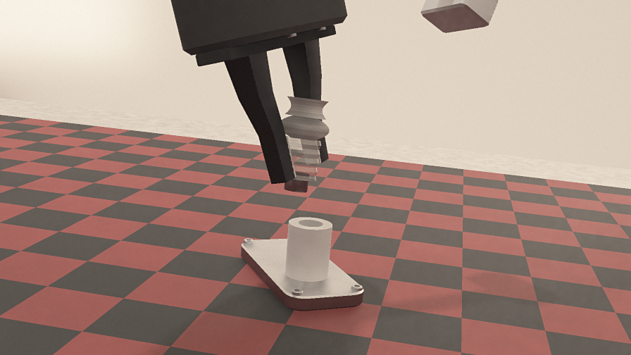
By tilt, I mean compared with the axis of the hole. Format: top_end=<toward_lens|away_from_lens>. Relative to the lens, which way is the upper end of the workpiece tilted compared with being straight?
top_end=away_from_lens
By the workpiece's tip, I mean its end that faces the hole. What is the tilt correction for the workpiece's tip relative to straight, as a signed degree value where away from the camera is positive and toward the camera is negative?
+7.1°
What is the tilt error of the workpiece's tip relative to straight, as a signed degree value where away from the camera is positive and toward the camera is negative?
-7.1°
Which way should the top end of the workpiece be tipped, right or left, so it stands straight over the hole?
It should be tipped left.
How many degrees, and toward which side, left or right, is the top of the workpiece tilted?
3.1 degrees, right
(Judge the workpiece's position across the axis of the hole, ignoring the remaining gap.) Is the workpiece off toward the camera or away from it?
away
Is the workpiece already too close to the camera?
No
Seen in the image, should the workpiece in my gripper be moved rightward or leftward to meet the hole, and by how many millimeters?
Rightward, 10.0 mm
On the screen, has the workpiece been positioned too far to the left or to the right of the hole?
It has been positioned too far to the left.
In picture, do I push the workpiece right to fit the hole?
Yes
